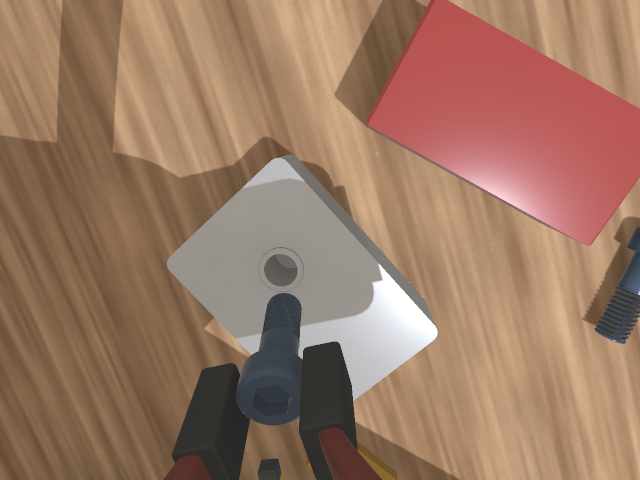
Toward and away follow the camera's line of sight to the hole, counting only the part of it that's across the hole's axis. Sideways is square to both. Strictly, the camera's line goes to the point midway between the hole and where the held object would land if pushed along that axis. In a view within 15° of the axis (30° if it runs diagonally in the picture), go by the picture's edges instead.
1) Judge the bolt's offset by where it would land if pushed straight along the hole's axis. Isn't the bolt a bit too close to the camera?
No
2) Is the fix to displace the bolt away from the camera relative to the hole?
No
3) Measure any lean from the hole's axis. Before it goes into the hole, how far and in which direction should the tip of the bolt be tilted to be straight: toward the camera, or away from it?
7° away from the camera
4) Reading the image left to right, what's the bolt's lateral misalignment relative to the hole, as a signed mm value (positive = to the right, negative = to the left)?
+7.2 mm
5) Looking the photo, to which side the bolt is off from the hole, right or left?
Right
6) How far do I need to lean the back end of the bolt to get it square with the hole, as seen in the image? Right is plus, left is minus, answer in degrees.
-9°
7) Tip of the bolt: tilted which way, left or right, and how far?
9° to the left
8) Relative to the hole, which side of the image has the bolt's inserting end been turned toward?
Left
